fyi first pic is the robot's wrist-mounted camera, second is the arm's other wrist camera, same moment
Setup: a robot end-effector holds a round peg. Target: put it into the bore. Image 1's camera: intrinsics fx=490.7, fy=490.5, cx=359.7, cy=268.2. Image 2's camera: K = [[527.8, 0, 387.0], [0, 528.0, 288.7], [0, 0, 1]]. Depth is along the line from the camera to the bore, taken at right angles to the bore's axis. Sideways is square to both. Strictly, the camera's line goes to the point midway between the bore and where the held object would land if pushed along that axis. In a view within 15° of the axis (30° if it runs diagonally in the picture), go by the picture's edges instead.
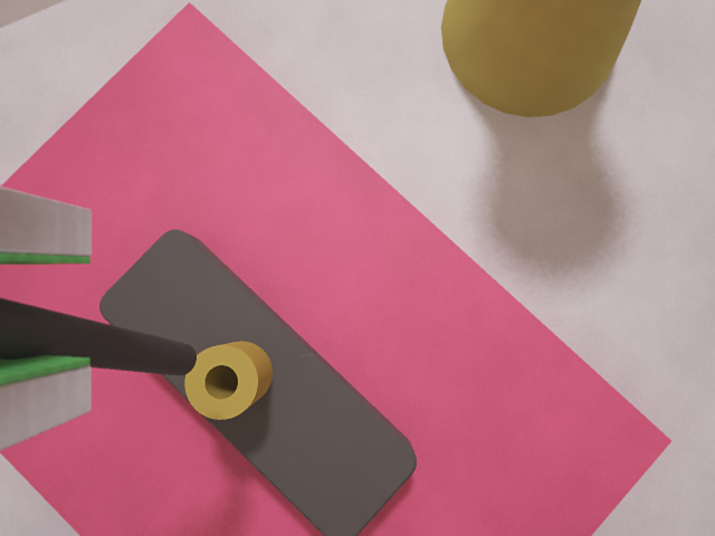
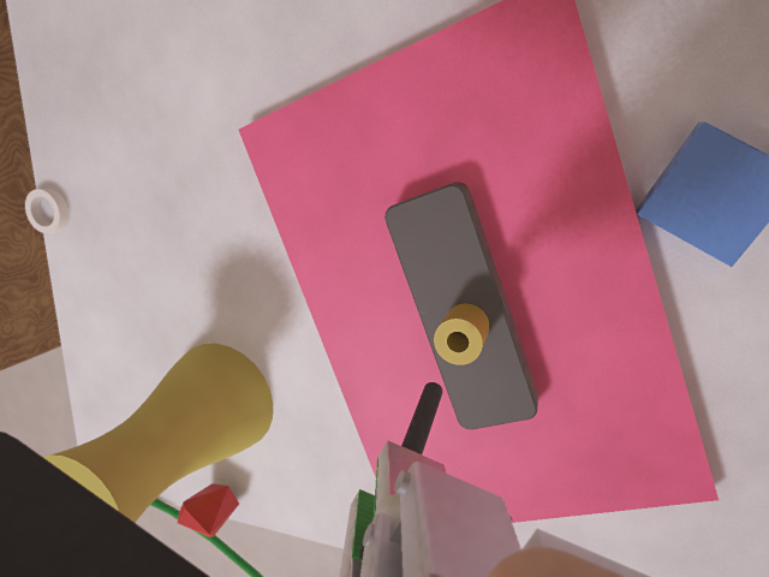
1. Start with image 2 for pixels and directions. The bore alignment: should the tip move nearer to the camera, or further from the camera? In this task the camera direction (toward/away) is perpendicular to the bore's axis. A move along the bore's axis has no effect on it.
Nearer

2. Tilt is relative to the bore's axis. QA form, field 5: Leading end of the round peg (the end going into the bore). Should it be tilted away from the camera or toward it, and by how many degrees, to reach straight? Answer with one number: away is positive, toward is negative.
9°

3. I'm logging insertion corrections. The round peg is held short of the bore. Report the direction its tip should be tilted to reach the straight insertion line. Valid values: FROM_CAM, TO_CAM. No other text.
FROM_CAM

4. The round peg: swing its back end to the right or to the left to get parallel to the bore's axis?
Left

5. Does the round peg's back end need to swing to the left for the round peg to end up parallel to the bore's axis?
Yes
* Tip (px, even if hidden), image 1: (182, 359)
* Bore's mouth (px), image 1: (221, 382)
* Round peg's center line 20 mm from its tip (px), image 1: (129, 350)
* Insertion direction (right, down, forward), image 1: [0.00, 0.10, 1.00]
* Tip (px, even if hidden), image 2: (433, 389)
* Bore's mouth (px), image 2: (457, 342)
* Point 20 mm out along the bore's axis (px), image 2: (447, 361)
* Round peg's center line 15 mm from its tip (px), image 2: (424, 416)
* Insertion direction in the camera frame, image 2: [0.30, -0.26, 0.92]
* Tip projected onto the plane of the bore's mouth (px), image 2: (449, 359)
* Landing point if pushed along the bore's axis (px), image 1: (220, 350)
